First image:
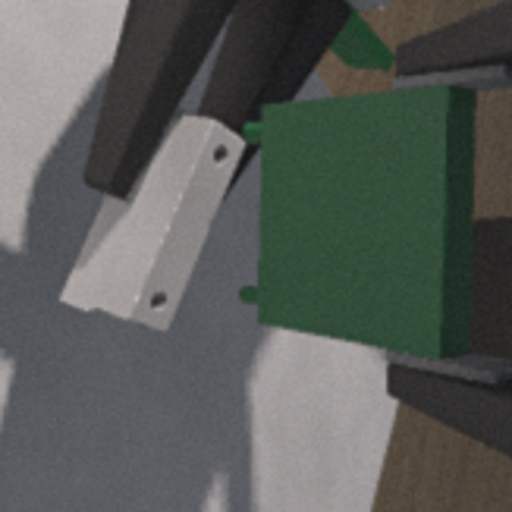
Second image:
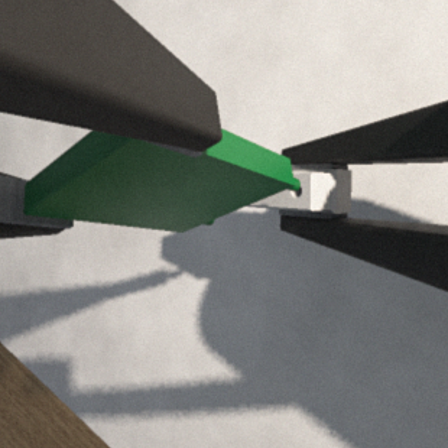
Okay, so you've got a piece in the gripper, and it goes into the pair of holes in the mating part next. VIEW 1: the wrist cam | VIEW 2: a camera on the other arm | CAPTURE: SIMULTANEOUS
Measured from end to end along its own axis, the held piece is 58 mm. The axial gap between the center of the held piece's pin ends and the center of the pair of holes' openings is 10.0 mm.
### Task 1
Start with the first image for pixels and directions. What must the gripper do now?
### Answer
Tilt the piece's tail end 6.7 deg down in the image and 9.4 deg farther from the camera, pivoting on its leading end. Twist it 21.9 deg clockwise, as seen from its tail end. Shift the piece 6 mm down in the image and 6 mm closer to the camera. Then push it straight in.

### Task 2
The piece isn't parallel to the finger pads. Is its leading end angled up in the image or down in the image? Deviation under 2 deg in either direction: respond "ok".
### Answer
ok
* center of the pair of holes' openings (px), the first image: (190, 226)
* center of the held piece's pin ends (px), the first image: (246, 213)
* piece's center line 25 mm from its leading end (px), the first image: (325, 217)
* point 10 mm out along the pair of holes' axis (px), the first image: (221, 235)
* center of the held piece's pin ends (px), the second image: (250, 204)
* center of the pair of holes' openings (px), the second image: (256, 189)
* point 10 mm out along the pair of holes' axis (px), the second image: (236, 189)
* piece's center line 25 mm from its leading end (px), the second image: (192, 190)
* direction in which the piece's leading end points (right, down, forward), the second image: [0.61, 0.18, 0.77]
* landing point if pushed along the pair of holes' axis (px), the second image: (270, 203)
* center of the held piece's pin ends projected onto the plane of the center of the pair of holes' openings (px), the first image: (214, 206)

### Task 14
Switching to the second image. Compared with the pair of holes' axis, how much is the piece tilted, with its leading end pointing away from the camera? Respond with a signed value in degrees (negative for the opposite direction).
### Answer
5.3

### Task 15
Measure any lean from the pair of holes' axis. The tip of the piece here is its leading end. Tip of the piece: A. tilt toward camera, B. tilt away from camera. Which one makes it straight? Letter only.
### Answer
A

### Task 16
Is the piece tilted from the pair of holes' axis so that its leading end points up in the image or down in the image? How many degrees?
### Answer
10.2 deg down

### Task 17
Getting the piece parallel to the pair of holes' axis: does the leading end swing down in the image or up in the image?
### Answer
up
